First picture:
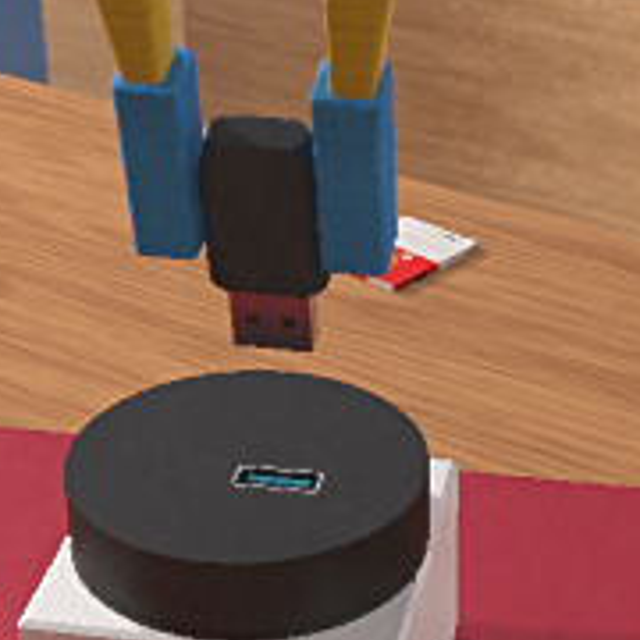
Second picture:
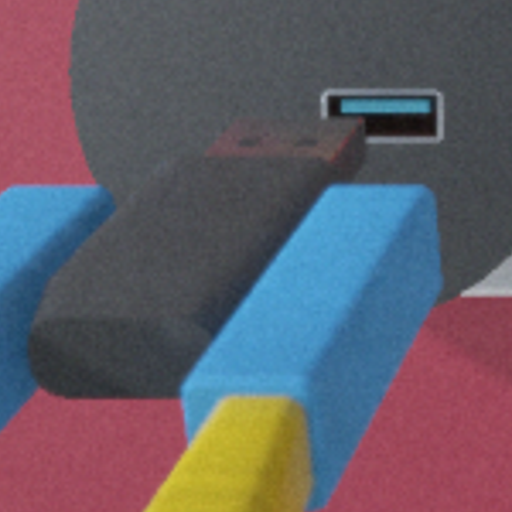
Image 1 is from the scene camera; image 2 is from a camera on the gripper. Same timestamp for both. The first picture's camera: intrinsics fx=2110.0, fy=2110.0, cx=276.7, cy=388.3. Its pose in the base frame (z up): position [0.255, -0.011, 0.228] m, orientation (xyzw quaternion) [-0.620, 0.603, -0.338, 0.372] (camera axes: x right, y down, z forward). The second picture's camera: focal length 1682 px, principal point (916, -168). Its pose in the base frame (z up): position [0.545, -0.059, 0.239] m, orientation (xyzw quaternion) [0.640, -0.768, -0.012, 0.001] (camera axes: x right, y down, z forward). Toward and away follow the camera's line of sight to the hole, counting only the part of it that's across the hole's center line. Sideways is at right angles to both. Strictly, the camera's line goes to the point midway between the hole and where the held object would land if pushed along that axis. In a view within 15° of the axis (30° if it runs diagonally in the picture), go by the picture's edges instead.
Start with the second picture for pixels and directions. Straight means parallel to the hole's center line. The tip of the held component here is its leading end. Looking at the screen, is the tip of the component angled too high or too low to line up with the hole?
Too high
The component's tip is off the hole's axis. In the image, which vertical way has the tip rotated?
Up
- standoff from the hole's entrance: 22.4 mm
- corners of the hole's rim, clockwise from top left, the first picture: (241, 466), (321, 474), (314, 491), (234, 483)
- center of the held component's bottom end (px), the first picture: (276, 340)
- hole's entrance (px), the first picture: (277, 479)
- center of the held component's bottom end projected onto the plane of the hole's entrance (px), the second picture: (382, 95)
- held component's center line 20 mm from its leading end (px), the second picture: (217, 242)
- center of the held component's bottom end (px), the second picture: (303, 138)
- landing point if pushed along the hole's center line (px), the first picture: (281, 471)
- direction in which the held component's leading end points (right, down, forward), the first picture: [0.07, 0.73, 0.68]
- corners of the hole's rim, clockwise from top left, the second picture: (325, 93), (439, 94), (439, 138), (325, 138)
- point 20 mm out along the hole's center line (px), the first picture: (273, 362)
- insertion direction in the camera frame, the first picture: [0.03, 0.87, 0.49]
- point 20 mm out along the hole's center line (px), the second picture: (313, 155)
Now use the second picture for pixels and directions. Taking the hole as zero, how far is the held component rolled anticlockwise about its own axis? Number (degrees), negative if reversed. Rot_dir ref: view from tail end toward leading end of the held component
0
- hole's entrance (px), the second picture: (382, 116)
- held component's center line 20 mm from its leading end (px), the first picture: (266, 232)
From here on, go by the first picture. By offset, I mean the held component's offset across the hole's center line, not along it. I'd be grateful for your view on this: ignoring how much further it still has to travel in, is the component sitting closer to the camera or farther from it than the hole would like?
farther
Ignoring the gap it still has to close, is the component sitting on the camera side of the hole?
No
